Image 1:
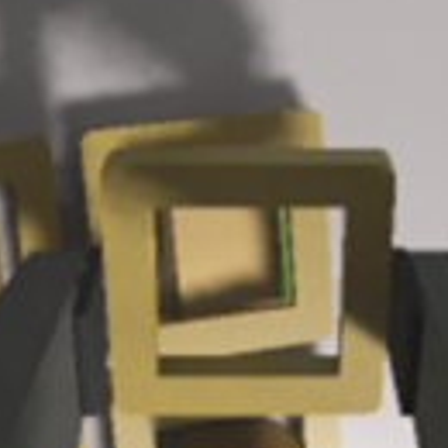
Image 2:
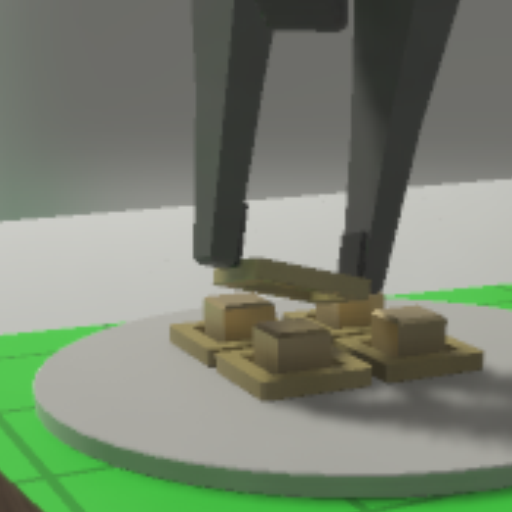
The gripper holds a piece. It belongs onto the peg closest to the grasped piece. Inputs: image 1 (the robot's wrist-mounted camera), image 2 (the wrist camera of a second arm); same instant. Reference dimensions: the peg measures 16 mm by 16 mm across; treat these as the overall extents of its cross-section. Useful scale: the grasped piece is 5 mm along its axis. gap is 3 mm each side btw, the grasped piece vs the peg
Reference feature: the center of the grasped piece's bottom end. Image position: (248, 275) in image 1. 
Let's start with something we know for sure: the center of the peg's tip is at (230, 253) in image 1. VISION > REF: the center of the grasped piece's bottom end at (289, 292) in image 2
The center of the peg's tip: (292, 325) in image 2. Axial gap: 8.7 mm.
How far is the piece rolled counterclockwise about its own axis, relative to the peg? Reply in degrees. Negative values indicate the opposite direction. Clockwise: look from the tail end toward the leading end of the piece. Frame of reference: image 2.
-2.7
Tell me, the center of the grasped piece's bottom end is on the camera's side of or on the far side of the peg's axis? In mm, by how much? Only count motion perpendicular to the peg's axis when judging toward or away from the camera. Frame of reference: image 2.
1 mm to the far side
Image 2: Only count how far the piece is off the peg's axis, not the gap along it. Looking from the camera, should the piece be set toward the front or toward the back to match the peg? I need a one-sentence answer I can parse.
It should be set toward the front.
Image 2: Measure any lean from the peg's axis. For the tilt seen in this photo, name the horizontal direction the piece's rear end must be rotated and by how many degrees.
Left, 8.1°
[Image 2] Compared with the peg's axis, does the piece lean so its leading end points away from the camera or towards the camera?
towards
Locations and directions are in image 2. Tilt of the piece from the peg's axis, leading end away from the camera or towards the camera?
towards
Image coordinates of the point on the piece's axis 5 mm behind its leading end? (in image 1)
(248, 294)
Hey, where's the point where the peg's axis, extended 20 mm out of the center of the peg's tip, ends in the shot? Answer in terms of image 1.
(272, 288)
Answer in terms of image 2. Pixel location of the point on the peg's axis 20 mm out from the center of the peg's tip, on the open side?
(290, 251)
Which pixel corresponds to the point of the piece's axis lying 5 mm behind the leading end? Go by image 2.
(291, 274)
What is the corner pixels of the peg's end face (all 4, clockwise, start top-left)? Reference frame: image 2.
(258, 322), (304, 317), (326, 328), (279, 333)
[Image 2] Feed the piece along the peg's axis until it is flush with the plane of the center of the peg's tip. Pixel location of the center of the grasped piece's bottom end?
(290, 324)
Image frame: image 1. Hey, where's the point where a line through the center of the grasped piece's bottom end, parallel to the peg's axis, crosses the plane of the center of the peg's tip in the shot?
(231, 260)
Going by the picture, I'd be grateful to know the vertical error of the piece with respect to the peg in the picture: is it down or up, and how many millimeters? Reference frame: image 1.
Down, 1 mm
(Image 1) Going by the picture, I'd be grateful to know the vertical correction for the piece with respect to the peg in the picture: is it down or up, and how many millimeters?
Up, 1 mm
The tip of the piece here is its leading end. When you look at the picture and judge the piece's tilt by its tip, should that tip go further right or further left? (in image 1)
The tip should go further left.
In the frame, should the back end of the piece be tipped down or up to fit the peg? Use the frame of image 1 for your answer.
up
